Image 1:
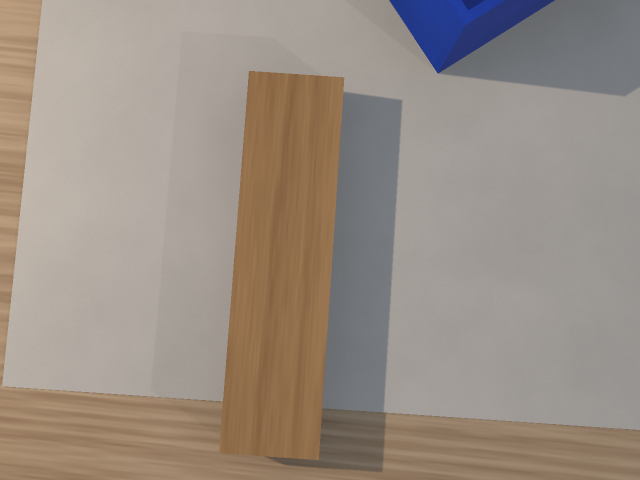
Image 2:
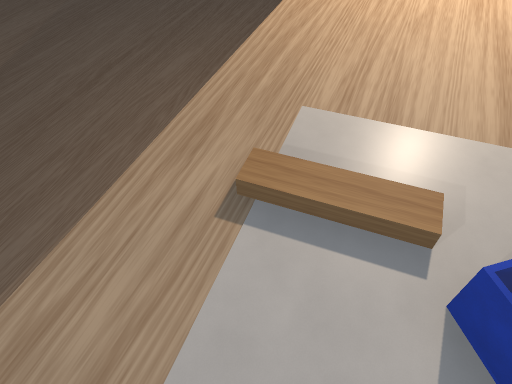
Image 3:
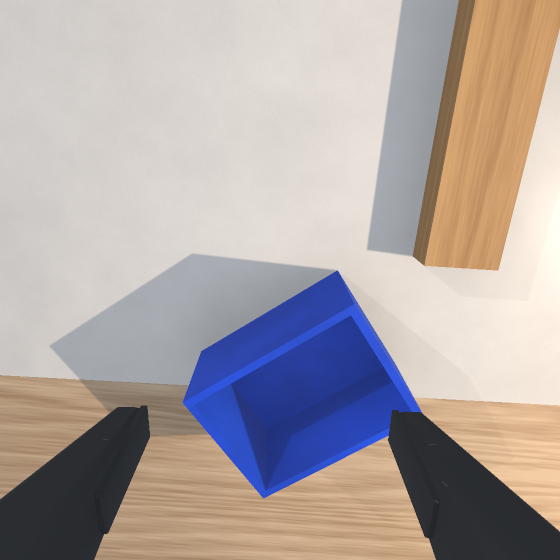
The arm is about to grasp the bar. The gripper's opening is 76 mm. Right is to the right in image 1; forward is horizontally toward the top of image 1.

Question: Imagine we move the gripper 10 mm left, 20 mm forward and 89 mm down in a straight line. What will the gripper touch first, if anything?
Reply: The tray
